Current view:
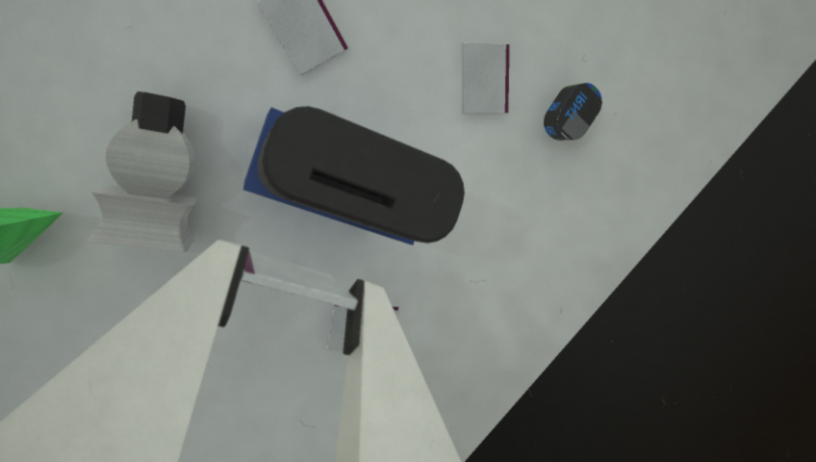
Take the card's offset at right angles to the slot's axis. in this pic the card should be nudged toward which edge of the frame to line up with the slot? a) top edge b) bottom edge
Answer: a
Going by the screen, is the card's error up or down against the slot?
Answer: The error is down on the screen.
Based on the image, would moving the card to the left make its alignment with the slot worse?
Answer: Yes
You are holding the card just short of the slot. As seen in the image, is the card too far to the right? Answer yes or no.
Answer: No
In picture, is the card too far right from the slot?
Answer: No
